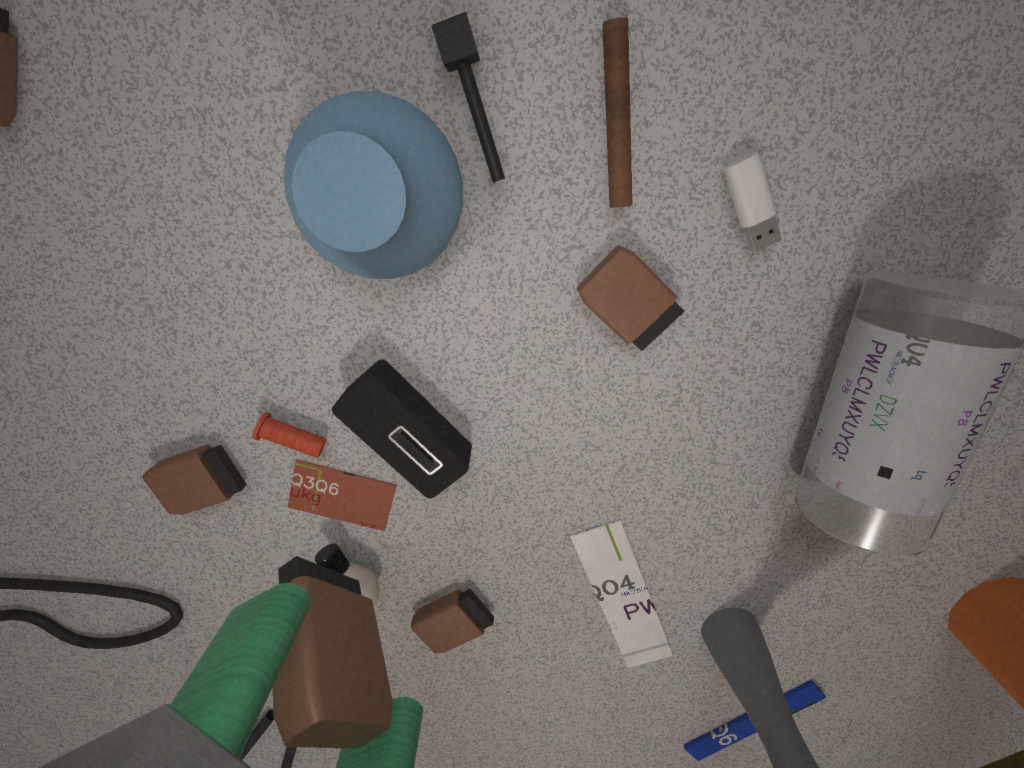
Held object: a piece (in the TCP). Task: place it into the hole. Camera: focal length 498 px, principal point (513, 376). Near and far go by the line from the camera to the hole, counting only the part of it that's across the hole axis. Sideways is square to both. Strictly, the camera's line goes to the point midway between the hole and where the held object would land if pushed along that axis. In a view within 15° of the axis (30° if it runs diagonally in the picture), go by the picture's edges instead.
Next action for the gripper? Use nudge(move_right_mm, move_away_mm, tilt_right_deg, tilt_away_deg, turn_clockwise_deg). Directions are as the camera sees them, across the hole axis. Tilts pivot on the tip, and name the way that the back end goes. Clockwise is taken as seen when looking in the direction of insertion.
nudge(14.4, 9.9, -28, -7, -9)
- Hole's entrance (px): (415, 450)
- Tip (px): (321, 574)
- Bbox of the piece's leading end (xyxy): [277, 555, 359, 591]
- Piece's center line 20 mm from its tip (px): (329, 641)
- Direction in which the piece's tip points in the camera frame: [-0.38, -0.60, 0.70]
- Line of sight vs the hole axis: 32°
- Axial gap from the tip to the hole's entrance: 9.54 cm
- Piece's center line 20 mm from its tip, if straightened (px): (292, 633)
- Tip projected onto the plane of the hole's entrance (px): (393, 423)
